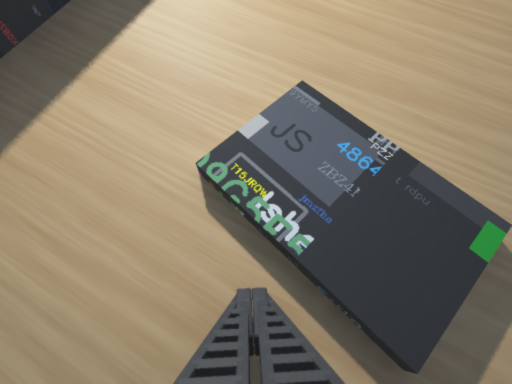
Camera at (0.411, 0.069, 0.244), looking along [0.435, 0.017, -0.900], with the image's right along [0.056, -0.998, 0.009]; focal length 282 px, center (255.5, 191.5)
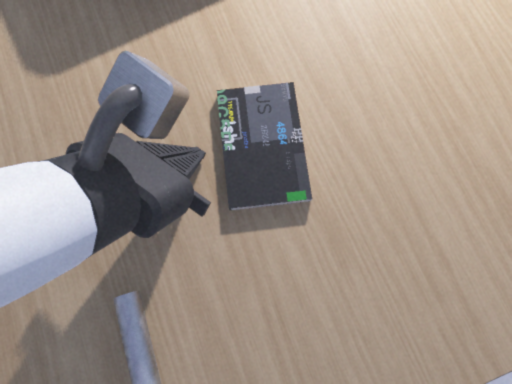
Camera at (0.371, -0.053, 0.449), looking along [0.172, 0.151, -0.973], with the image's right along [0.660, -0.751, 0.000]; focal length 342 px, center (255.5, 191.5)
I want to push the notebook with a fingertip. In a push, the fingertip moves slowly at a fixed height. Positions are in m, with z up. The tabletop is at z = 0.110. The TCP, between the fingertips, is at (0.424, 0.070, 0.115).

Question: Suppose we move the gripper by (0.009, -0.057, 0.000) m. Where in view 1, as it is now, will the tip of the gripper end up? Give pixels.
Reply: (381, 281)

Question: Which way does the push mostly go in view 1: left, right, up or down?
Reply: right

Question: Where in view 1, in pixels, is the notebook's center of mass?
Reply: (343, 197)

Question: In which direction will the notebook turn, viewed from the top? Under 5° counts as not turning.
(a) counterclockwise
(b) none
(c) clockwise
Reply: a
